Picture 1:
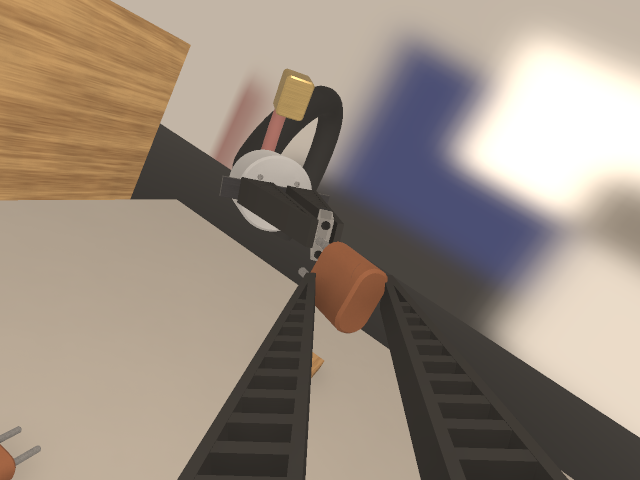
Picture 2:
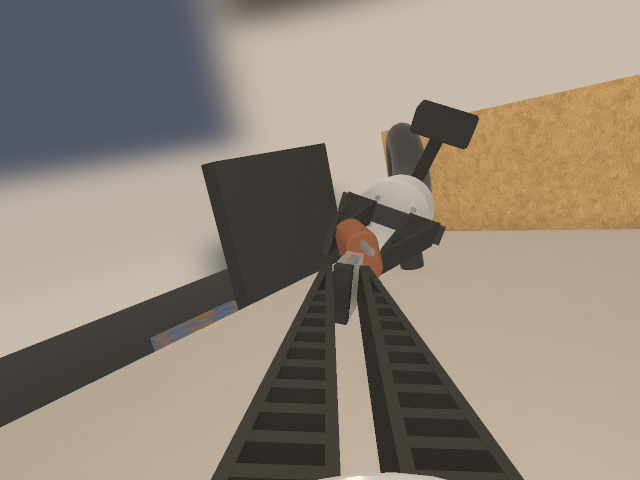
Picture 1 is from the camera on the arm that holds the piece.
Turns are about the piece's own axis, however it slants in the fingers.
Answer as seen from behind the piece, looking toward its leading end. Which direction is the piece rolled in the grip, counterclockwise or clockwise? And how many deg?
32° clockwise
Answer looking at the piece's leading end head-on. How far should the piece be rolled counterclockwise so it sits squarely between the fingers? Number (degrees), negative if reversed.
-32
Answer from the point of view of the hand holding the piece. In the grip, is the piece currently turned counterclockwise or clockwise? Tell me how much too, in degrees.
32° clockwise
